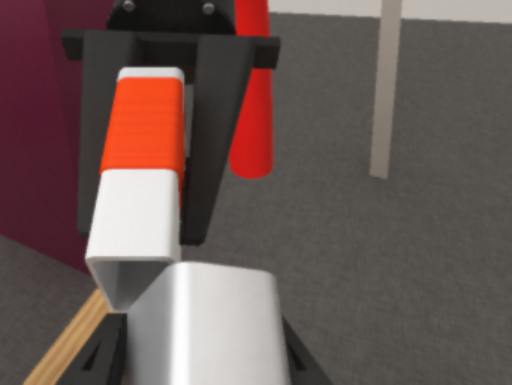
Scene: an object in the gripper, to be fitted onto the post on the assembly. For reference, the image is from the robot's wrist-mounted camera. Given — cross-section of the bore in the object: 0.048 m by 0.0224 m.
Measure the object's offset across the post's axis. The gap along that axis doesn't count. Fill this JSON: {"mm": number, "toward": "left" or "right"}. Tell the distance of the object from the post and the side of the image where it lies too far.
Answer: {"mm": 14, "toward": "right"}
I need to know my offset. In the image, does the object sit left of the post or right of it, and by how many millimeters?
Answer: Right of it, 14 mm
